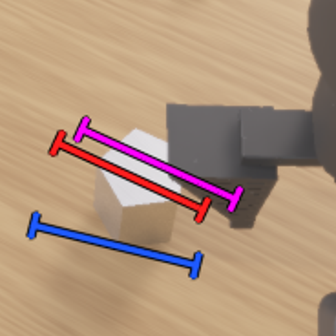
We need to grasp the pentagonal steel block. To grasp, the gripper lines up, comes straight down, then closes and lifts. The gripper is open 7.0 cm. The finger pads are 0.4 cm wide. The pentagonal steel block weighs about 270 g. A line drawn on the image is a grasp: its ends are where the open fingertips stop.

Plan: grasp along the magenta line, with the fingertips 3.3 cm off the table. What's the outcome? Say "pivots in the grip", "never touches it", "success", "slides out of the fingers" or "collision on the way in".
success
